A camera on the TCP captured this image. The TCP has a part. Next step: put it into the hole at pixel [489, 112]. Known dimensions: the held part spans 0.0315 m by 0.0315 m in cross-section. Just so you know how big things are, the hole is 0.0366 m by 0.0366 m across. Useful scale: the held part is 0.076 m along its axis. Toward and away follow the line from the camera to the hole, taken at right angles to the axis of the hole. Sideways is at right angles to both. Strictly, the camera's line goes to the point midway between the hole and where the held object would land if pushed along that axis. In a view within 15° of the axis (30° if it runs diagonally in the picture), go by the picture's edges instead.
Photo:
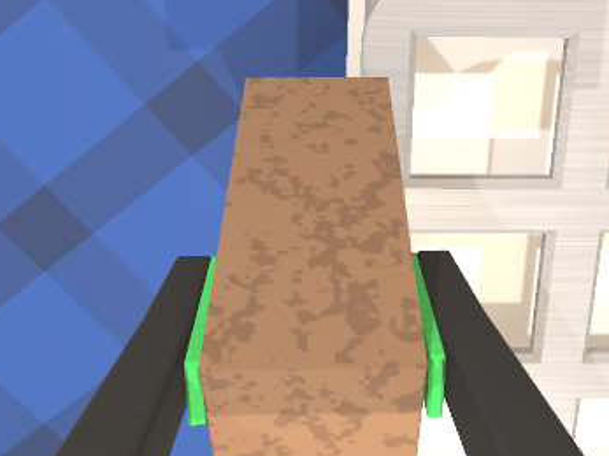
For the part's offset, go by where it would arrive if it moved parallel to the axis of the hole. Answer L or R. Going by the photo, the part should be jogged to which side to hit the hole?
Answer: R
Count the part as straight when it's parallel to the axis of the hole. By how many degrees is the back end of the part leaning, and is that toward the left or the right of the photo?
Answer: 7°, toward the left.
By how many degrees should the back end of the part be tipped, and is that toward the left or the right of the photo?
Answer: 7°, toward the right.
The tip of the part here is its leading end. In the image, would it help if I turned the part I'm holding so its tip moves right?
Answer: No
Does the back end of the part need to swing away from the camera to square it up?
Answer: No
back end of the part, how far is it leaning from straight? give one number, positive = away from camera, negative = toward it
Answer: +16°
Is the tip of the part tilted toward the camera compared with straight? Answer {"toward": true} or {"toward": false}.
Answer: {"toward": true}
